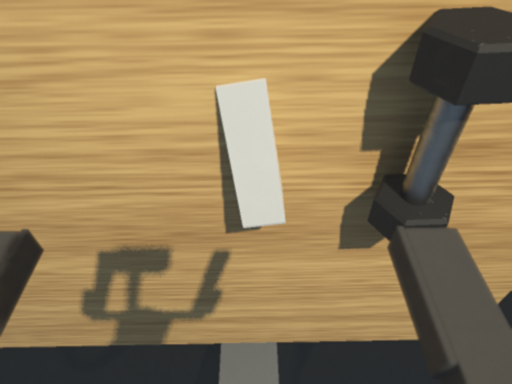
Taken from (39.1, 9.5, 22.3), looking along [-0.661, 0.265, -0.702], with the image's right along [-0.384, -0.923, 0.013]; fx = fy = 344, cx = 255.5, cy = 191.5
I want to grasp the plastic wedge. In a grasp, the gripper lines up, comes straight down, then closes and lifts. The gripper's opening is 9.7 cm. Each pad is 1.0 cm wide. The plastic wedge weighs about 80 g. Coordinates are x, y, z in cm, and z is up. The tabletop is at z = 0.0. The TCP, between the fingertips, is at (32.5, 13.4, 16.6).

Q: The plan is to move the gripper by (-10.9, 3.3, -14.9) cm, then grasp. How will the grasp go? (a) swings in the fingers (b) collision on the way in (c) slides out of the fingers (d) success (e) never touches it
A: d

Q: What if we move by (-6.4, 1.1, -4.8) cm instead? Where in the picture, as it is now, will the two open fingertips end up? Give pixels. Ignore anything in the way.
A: (164, 238) and (356, 237)

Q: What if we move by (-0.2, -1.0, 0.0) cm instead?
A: (71, 233) and (430, 230)

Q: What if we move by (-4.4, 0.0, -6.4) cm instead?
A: (166, 183) and (364, 182)
